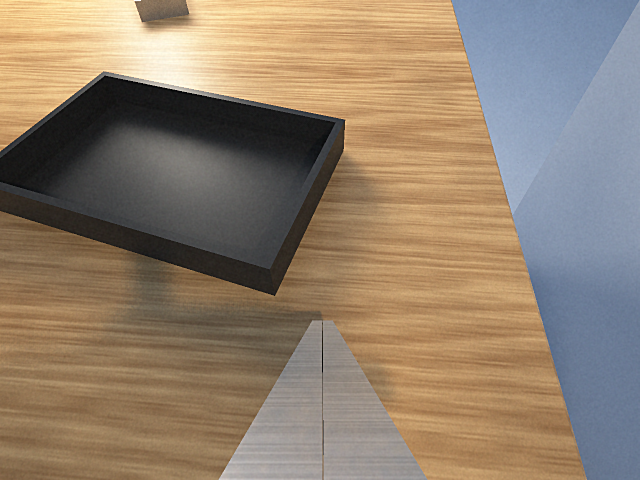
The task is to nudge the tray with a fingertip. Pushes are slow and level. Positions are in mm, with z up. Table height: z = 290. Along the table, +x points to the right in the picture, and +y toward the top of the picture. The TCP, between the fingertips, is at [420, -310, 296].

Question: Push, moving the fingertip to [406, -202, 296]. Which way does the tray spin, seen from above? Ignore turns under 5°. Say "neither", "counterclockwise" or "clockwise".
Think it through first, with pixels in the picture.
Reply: The push goes from [322, 329] to [296, 148].
In the picture, it goes mostly up.
The center of mass is at [176, 169].
The push's line passes right of the center of mass.
Pushing up, right of the center of mass, turns it counterclockwise.
Answer: counterclockwise

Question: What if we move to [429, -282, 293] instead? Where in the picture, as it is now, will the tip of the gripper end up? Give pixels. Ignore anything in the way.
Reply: [341, 274]
